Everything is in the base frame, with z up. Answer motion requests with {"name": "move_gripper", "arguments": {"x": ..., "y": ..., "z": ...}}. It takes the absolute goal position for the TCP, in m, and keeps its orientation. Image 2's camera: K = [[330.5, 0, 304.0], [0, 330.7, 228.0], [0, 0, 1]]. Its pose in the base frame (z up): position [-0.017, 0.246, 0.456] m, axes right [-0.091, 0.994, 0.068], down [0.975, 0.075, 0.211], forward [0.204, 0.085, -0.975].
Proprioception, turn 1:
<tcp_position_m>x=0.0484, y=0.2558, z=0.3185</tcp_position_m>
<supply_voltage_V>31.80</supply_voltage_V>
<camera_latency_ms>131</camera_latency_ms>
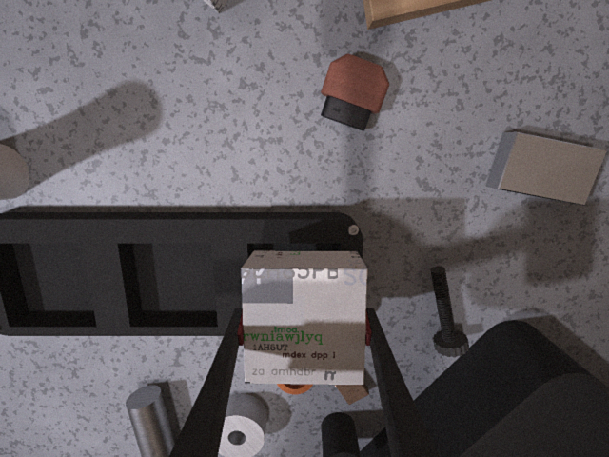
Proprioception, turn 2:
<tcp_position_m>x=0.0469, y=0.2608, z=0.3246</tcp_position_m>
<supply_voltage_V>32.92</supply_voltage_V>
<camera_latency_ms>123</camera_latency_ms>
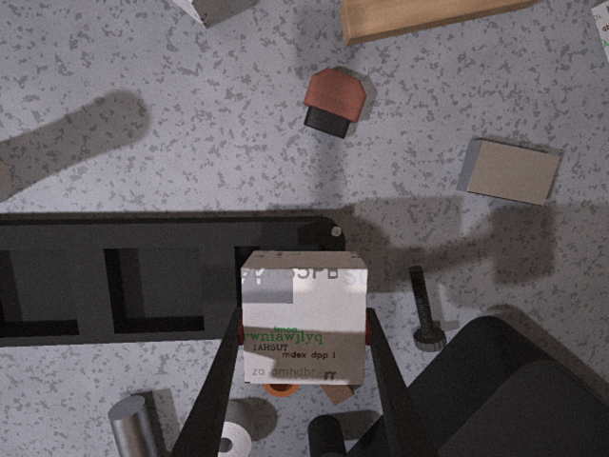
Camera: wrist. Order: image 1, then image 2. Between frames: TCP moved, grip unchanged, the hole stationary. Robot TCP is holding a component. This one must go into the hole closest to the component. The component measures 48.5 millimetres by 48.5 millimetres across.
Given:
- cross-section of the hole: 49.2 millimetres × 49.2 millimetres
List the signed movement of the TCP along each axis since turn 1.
x=-0.0015, y=0.0050, z=0.0061
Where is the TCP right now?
x=0.0469, y=0.2608, z=0.3246
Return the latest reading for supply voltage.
32.92 V
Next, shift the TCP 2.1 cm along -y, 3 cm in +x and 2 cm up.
{"name": "move_gripper", "arguments": {"x": 0.0769, "y": 0.2398, "z": 0.3446}}
